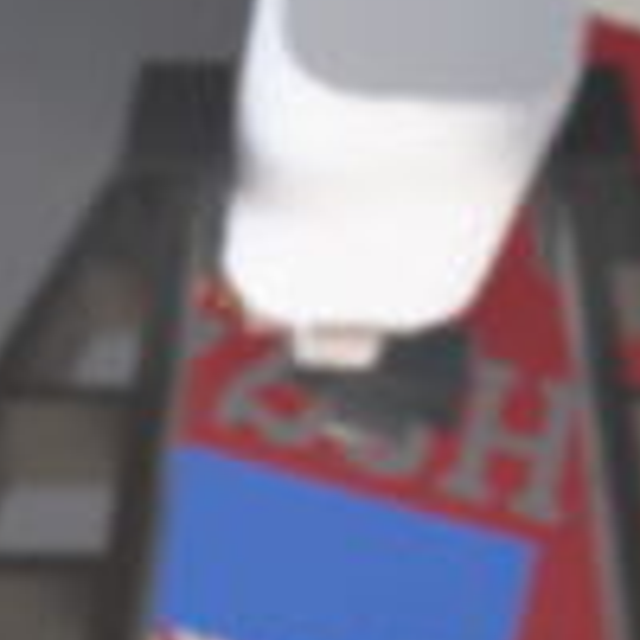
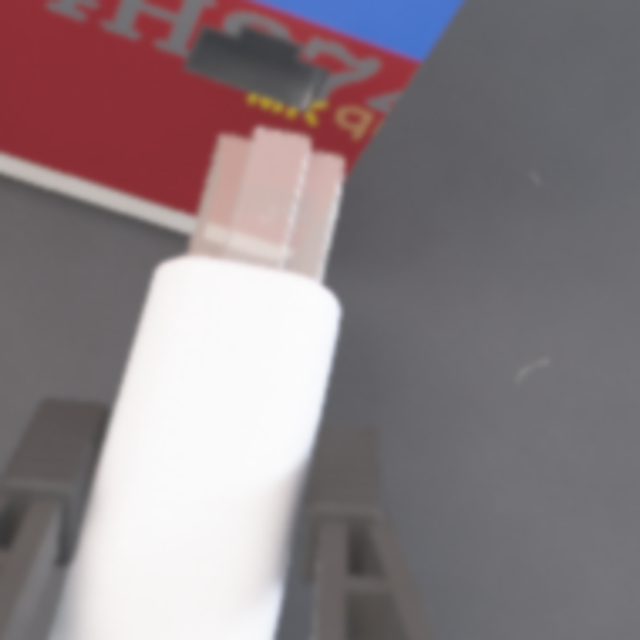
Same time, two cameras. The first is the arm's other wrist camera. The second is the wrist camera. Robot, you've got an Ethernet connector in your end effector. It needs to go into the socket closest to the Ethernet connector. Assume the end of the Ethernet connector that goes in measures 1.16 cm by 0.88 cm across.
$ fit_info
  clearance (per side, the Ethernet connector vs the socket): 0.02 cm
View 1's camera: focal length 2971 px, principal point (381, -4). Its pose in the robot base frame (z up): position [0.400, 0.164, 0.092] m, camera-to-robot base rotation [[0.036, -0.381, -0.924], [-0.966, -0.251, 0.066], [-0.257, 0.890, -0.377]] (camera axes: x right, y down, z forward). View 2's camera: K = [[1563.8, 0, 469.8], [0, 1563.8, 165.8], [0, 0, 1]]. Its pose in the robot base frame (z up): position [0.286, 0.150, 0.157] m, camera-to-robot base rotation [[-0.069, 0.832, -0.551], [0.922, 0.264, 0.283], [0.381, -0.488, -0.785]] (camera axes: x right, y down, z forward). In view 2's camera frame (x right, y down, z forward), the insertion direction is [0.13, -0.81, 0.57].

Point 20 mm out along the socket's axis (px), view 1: (415, 281)
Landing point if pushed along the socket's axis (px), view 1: (323, 317)
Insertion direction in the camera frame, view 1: [-0.10, 0.36, 0.93]
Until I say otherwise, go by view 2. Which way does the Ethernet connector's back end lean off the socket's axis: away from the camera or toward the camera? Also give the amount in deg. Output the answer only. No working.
0°
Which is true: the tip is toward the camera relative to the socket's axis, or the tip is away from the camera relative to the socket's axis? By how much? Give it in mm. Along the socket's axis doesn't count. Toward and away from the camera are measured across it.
Away, 2.4 mm
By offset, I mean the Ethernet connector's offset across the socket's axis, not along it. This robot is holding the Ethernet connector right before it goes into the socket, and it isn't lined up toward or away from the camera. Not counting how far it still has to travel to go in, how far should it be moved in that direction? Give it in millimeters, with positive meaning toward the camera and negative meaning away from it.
+2.4 mm
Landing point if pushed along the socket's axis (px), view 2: (298, 95)
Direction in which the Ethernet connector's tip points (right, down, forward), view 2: [0.13, -0.81, 0.57]
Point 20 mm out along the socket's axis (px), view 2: (208, 244)
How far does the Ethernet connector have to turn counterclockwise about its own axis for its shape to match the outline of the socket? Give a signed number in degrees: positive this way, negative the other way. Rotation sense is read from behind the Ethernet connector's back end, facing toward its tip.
-15
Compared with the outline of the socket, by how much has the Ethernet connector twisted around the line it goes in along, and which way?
Anticlockwise, 15°.
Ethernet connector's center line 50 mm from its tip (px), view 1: (416, 31)
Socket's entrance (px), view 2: (256, 69)
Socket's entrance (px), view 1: (383, 359)
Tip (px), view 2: (281, 164)
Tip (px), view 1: (333, 285)
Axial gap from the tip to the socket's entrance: 8.3 mm
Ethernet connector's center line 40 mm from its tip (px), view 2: (181, 568)
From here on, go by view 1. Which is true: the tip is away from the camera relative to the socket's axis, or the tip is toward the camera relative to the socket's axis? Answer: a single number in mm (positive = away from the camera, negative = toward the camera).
1.3
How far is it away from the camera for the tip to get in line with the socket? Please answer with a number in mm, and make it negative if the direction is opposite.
-1.3
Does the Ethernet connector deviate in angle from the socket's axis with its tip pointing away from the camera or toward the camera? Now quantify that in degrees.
0°
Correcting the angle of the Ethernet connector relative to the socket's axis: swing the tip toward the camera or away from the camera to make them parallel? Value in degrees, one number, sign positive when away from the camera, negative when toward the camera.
0
